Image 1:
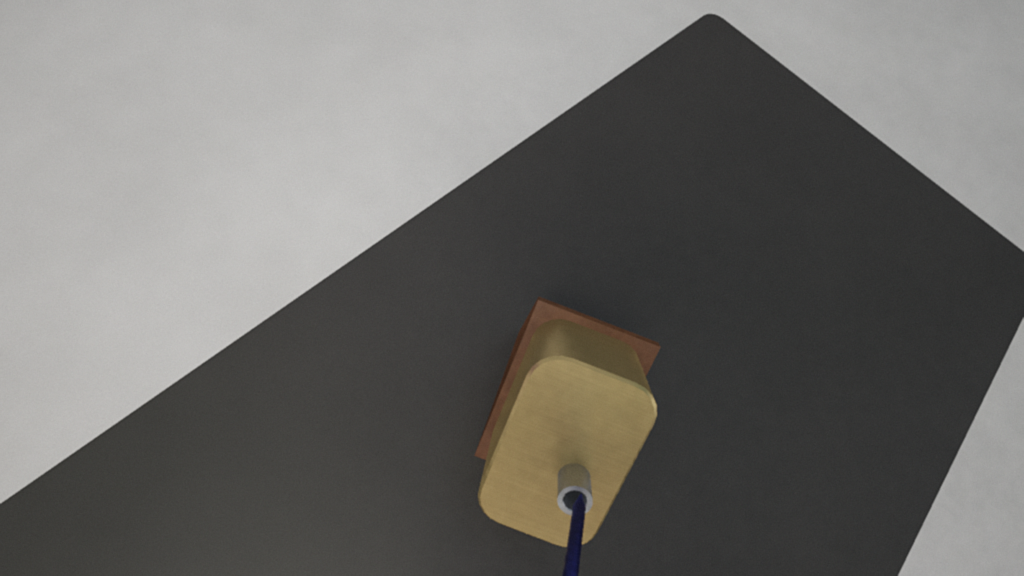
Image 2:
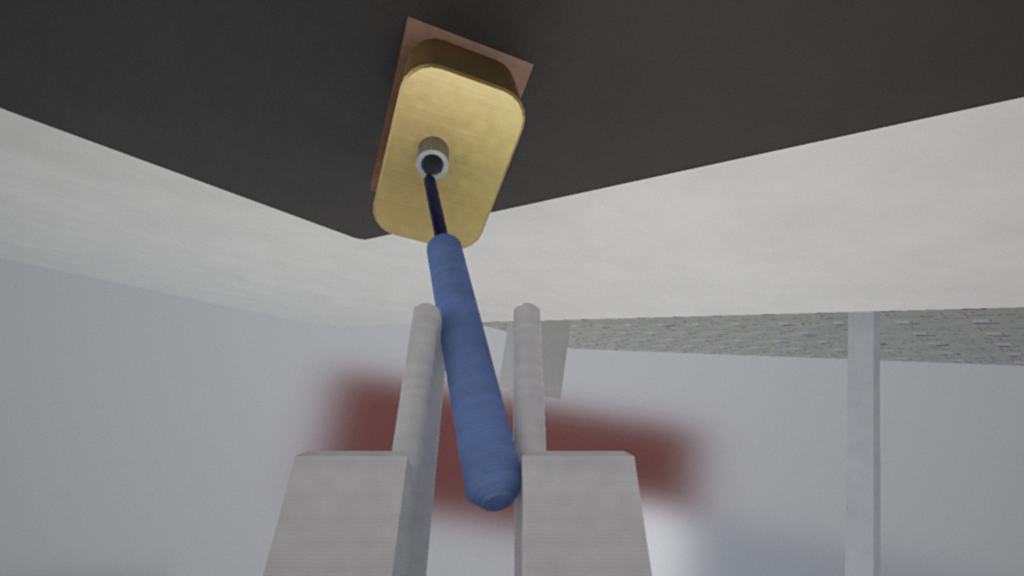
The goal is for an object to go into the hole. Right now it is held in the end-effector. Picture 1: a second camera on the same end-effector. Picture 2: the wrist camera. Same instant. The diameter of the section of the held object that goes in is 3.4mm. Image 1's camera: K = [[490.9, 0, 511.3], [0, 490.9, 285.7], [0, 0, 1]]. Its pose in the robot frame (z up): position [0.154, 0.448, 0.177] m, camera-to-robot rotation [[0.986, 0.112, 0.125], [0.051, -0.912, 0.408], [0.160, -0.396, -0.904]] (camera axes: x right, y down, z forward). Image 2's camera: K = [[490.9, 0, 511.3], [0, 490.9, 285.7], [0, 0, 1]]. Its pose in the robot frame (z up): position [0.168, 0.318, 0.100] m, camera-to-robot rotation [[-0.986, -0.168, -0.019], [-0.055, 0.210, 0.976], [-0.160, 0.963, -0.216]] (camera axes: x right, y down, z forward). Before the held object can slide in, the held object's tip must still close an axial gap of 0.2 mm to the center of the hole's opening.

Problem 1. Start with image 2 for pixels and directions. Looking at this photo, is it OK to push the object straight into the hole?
Not yet. Swing the object's rear end 7.2 deg left, pivoting on its tip. Shift the object 1.1 mm right and 2.5 mm to the near side. Then guide it straight in.
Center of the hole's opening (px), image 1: (575, 501)
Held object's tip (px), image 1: (581, 494)
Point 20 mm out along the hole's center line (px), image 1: (577, 561)
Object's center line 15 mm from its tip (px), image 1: (575, 536)
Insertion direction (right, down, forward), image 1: [0.09, -0.26, 0.96]
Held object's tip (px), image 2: (428, 172)
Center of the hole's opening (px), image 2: (432, 165)
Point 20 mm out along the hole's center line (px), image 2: (430, 198)
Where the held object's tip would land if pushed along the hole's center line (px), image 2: (428, 172)
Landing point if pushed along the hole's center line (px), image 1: (581, 494)
